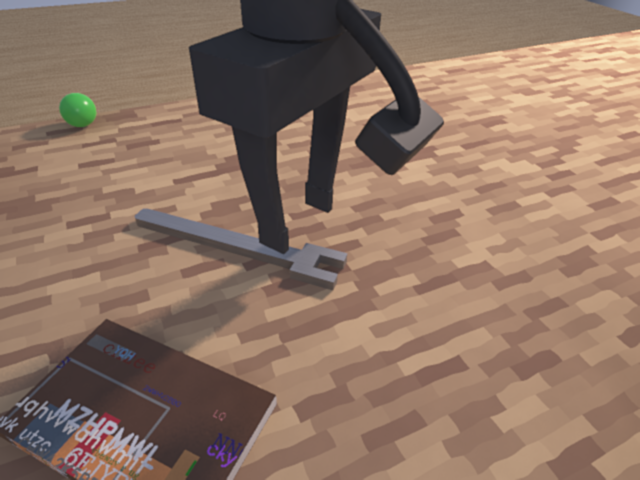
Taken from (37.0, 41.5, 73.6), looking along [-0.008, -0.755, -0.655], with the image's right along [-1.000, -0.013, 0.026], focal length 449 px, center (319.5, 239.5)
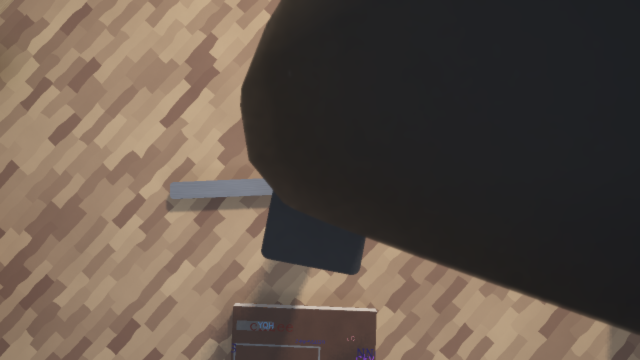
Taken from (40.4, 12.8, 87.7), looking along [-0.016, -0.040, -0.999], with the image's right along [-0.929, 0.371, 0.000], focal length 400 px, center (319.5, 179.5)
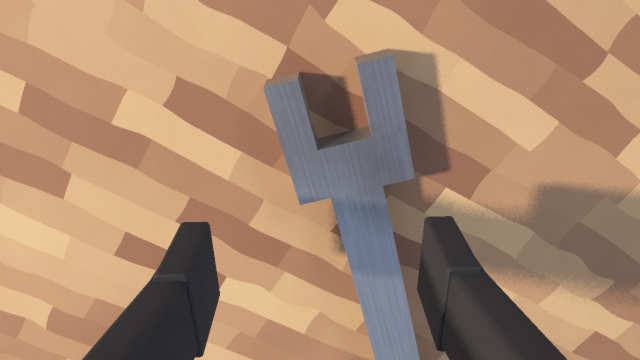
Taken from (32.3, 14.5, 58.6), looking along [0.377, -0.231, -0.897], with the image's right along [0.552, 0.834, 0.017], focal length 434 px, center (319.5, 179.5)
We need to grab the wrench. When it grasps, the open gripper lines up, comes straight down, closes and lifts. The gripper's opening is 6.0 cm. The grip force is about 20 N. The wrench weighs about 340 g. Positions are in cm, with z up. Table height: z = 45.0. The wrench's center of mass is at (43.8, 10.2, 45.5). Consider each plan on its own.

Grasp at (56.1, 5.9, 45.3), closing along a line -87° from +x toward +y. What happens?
A finger catches its edge, and pushes it aside.

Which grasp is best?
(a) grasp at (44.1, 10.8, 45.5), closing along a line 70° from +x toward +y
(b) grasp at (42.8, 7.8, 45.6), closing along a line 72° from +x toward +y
(a)

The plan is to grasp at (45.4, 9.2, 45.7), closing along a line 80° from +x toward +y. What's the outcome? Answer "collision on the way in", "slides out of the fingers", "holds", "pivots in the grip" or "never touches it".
holds
